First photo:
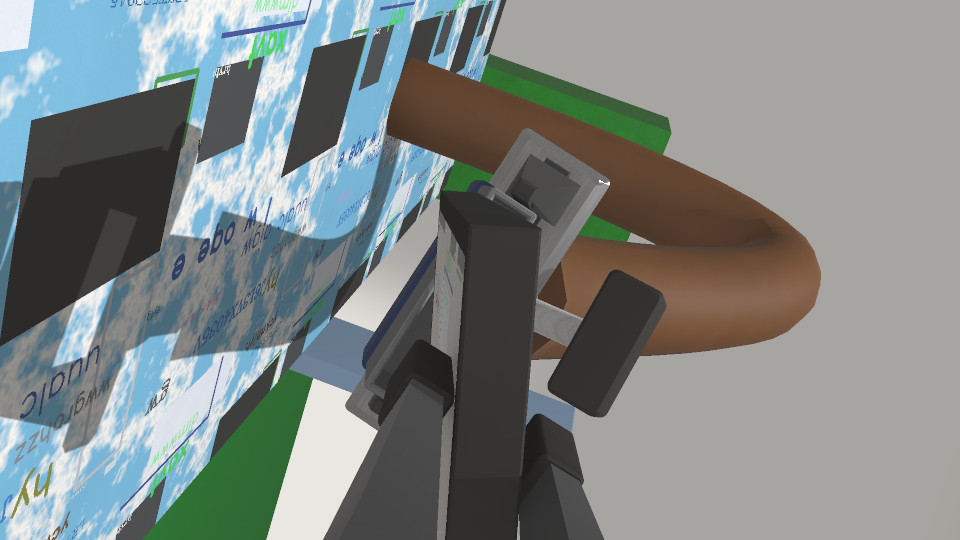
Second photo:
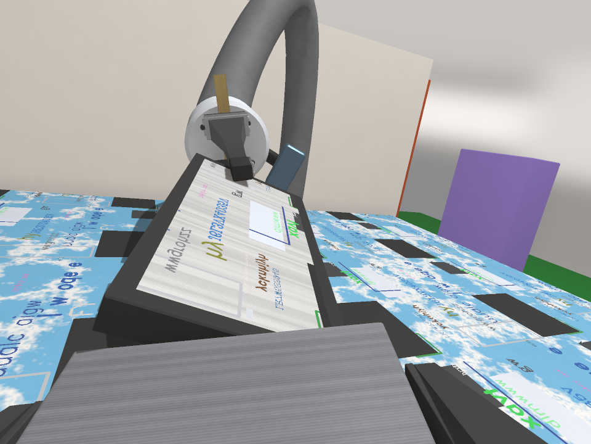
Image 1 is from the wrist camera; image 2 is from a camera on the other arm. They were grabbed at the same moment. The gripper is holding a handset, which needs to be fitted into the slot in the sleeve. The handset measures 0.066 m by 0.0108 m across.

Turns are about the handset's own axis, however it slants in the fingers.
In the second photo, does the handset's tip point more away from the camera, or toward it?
toward

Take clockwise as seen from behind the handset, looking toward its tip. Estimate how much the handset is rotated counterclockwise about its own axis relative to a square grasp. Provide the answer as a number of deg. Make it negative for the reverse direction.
29.1
